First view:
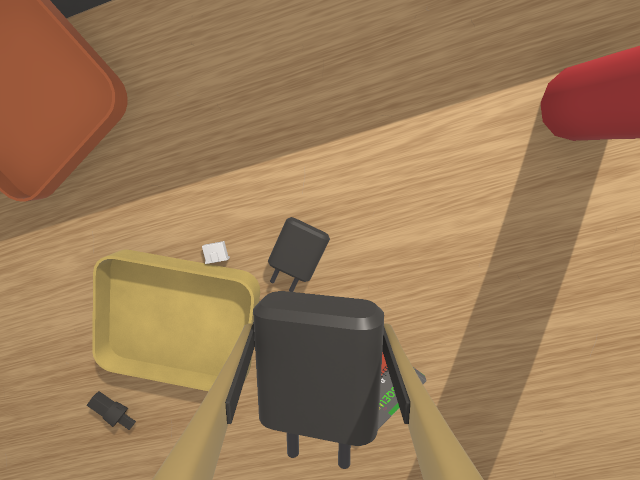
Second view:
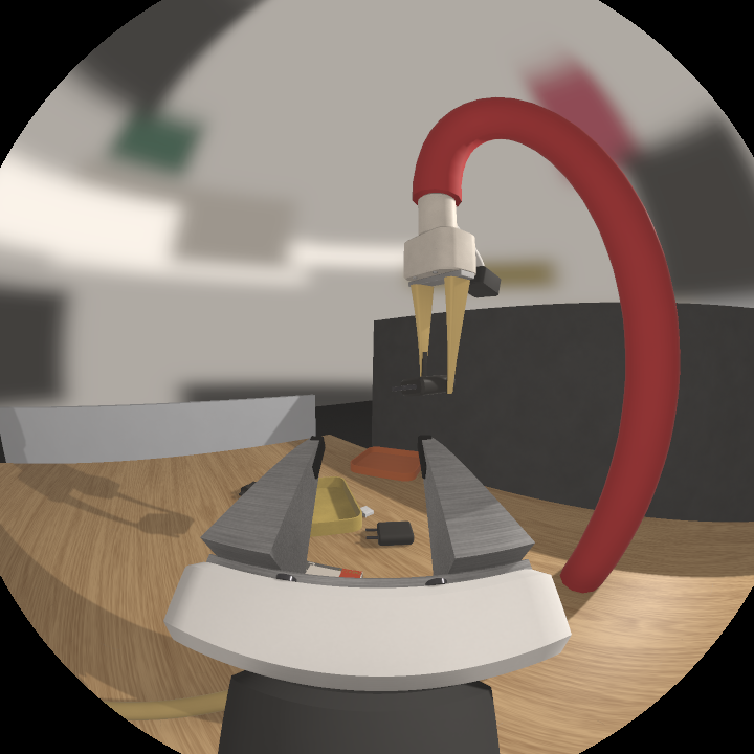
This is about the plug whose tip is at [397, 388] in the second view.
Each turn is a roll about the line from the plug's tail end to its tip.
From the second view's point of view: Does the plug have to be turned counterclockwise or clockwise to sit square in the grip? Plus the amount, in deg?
14 degrees clockwise
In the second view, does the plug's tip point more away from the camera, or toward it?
Toward
